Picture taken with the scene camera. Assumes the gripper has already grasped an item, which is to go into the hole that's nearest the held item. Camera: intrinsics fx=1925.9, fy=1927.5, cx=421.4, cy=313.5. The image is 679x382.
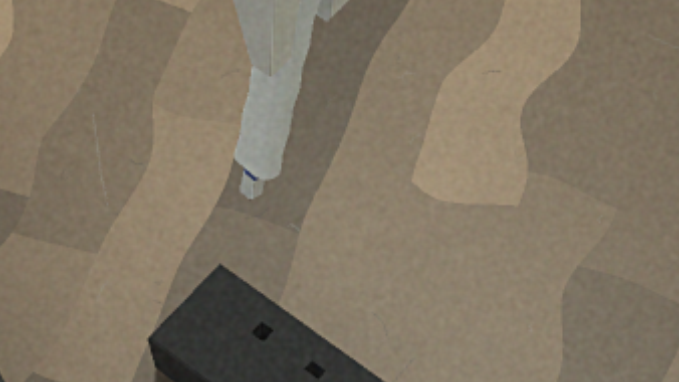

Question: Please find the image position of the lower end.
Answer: (250, 192)

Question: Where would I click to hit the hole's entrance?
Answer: (262, 331)

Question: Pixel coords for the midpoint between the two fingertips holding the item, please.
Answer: (300, 35)

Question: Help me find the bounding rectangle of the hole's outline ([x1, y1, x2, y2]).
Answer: [250, 321, 274, 342]

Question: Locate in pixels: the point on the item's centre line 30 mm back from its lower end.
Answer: (274, 83)

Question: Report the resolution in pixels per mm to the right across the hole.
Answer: 4.1

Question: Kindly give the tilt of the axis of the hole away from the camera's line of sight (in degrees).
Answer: 28°

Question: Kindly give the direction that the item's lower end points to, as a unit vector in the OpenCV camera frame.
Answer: [-0.22, 0.69, 0.69]

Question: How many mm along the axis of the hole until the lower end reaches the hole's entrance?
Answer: 67.4 mm

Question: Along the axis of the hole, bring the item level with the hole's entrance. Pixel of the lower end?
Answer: (273, 338)

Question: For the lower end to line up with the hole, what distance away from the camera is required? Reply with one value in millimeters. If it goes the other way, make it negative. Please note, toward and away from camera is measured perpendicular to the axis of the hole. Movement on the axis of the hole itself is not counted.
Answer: 2.4

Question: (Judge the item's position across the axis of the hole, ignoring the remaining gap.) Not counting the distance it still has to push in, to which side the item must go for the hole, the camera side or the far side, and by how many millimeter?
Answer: To the far side, 2.4 mm.

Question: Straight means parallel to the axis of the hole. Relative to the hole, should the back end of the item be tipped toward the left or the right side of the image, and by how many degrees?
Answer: Toward the left side, 16 degrees

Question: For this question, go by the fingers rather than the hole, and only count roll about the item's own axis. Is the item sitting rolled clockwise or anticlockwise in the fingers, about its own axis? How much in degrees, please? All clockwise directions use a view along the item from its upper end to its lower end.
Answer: Unclear from this view: somewhere between 17° clockwise and 20° anticlockwise. I'd look again from closer, or from another side.

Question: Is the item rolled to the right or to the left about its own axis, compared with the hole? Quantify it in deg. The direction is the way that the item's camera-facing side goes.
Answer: Unclear from this view: somewhere between 11° left and 25° right. I'd look again from closer, or from another side.

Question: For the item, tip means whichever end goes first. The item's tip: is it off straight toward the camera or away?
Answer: Toward, by 14°.

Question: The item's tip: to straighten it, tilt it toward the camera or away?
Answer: Away, by 14°.

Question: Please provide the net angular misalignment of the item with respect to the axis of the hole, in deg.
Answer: 21°
